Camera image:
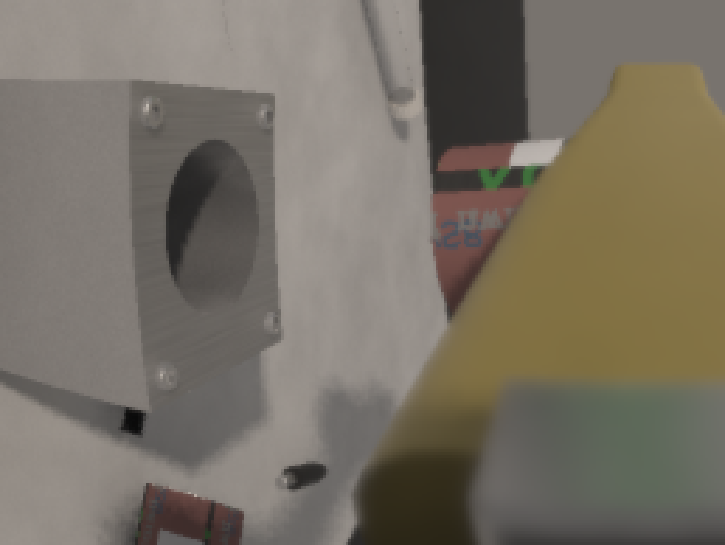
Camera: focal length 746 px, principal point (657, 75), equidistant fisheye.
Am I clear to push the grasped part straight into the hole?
Not yet. Swing the grasped part's rear end 5 degrees down in the image and 2 degrees away from the camera, pivoting on its tip. Shift the grasped part 1.7 mm down in the image and 3.4 mm toward the camera. Then guide it straight in.
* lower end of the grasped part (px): (458, 235)
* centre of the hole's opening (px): (215, 227)
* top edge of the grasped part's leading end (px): (454, 149)
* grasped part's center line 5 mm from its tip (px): (483, 233)
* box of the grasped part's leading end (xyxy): [429, 148, 482, 321]
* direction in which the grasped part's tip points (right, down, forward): [-1.00, 0.09, 0.02]
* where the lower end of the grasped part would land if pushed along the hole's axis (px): (224, 220)
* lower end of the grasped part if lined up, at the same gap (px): (453, 243)
